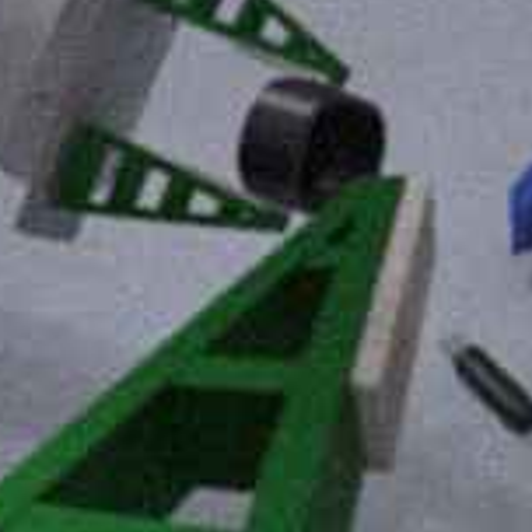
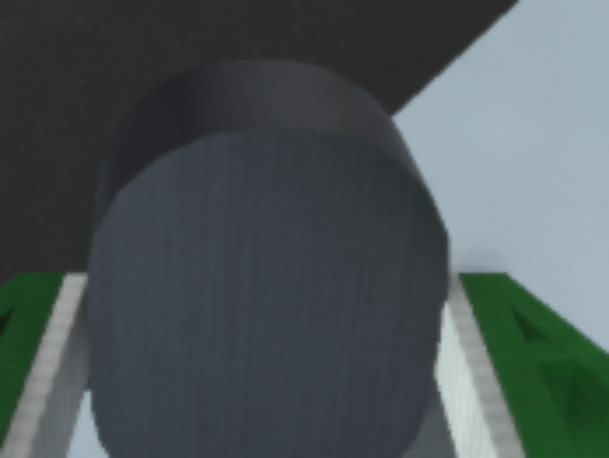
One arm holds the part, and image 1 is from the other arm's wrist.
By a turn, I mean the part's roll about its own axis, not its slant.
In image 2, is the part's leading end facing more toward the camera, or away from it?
away

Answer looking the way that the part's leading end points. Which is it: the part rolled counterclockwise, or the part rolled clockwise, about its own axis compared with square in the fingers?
clockwise

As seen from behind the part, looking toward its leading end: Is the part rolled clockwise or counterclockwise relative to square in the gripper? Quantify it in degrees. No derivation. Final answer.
clockwise, 3 degrees

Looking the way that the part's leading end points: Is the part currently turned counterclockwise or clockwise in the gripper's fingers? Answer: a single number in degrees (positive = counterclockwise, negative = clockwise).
-3

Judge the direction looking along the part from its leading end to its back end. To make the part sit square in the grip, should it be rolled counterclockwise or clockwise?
clockwise
